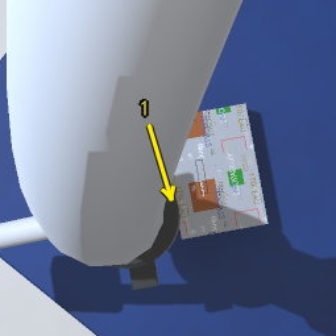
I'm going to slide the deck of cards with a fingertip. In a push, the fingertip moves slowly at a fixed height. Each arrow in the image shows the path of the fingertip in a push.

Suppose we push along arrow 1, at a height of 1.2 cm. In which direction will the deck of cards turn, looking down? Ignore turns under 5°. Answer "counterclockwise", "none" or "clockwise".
none
